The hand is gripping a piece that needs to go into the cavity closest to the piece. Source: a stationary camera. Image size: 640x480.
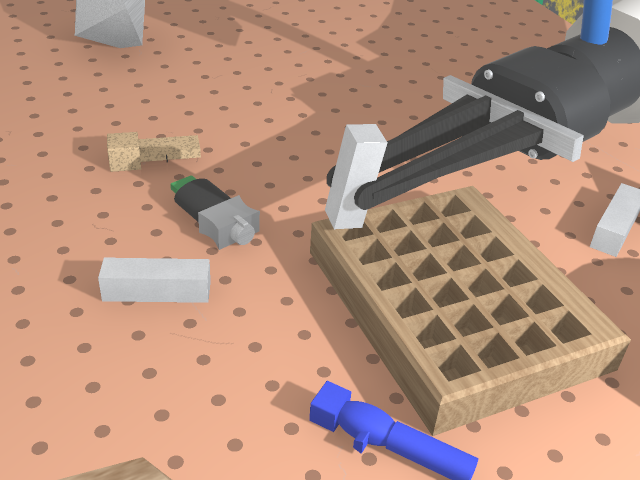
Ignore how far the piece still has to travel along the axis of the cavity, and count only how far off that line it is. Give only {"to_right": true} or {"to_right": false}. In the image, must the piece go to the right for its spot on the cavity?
{"to_right": true}
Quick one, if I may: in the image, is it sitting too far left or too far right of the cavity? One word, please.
left
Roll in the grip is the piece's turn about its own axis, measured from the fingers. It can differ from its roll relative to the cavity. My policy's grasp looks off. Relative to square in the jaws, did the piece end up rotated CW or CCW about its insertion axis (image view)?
CW
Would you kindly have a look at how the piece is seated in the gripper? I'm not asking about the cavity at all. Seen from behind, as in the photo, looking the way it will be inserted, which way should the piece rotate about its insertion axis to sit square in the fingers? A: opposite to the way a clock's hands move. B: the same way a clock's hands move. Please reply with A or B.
A
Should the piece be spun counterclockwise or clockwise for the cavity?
Counterclockwise
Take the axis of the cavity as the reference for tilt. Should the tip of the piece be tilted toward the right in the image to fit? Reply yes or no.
yes
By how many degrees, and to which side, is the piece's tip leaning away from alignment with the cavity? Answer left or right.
8.0 degrees, left
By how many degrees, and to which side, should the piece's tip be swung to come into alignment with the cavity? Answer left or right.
8.0 degrees, right
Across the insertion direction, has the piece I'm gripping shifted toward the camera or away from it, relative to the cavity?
It has shifted toward the camera.
